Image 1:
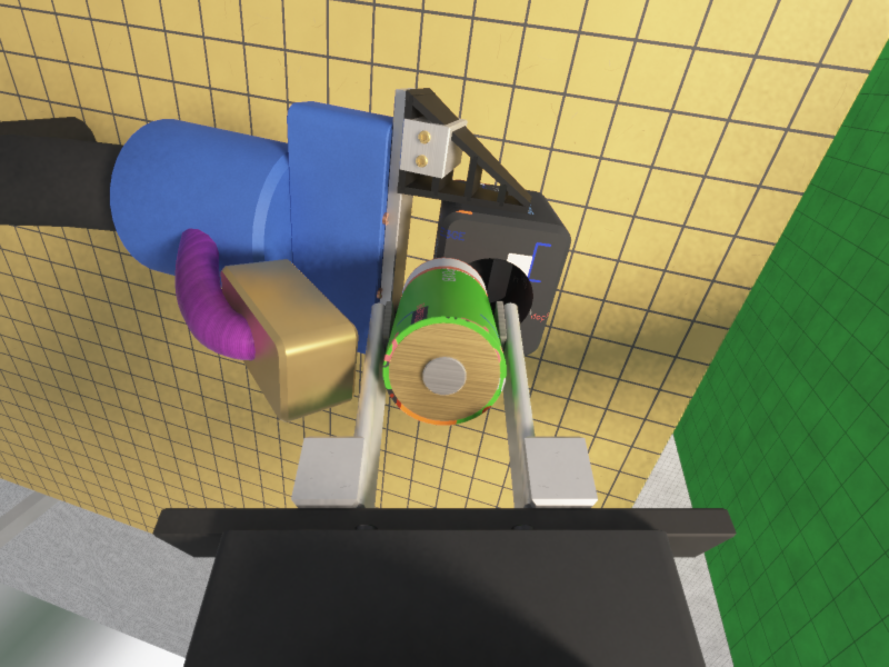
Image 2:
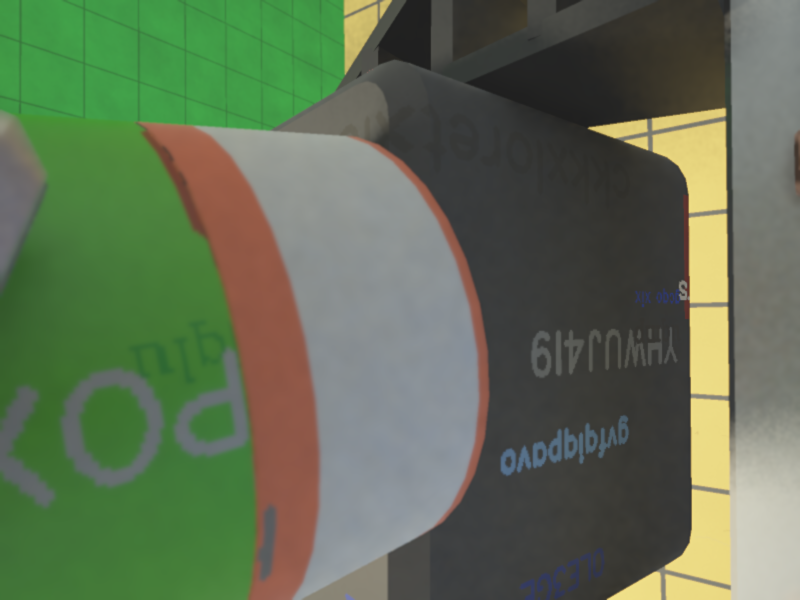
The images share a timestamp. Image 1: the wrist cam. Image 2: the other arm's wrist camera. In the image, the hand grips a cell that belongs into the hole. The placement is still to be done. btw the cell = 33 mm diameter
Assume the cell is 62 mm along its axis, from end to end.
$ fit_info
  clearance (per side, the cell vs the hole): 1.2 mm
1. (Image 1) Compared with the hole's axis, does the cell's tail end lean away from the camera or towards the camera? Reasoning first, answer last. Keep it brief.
If it were straight, the cell would be seen about 28° from end-on
It's seen about 19° from end-on
Its tail end leans 28 - 19 = 9° towards the camera, so its tip points away from the camera
Answer: towards
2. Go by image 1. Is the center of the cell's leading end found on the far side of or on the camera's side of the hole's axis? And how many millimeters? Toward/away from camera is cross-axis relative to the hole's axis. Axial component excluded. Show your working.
Image 1: tip at (444,298), hole at (488,299)
Image 2: tip at (343,339), hole at (279,338)
Let g be the gap along the axis, d the offset away from image 1's camera, and s the offset to the right in image 1
s ≈ -17.3 mm
In image 1 it looks -3.4 mm out along the axis: 0.48 g + 0.88 d + 0.09 s = -3.4
In image 2 it looks -5.2 mm out along the axis: 0.9 g + 0.08 d + 0.43 s = -5.2
Solving: g = 2.8 mm, d = -3.6 mm
Answer: camera's side, 3.6 mm
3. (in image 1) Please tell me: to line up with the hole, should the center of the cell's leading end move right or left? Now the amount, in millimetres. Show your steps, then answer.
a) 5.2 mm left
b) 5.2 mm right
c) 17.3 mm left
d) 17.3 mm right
Tip at (444,298), hole at (488,299)
Gap along the axis ≈ 2.7 mm
Pushed straight in, it lands at (444,295)
Its miss has a component of 43.5 px left
Scale that way ≈ 2.52 px/mm
Offset = 43.5 / 2.52 = 17.3 mm
Answer: d
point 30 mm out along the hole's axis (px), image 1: (495,340)
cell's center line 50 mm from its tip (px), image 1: (444,356)
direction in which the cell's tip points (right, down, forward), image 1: [0.00, -0.40, 0.92]
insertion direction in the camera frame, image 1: [0.00, -0.53, 0.85]
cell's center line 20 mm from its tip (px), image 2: (74,395)
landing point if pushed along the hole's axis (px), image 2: (369,338)
